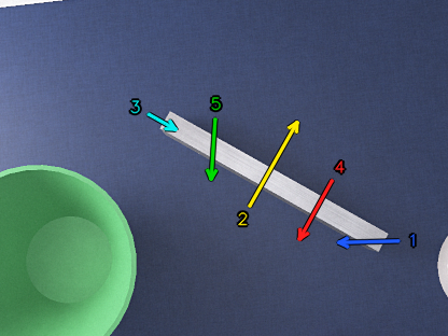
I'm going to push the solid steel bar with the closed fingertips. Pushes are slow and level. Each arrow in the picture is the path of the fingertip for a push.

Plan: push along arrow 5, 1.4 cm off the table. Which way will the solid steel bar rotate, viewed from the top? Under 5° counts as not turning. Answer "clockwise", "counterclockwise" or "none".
counterclockwise

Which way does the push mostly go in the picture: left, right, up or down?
down

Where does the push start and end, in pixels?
From (215, 119) to (211, 179)
